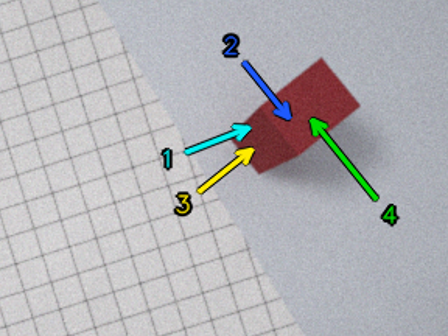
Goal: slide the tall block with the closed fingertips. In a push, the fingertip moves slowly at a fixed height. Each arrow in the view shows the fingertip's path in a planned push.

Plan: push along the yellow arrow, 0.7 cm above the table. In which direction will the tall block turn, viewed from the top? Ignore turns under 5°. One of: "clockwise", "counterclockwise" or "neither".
neither
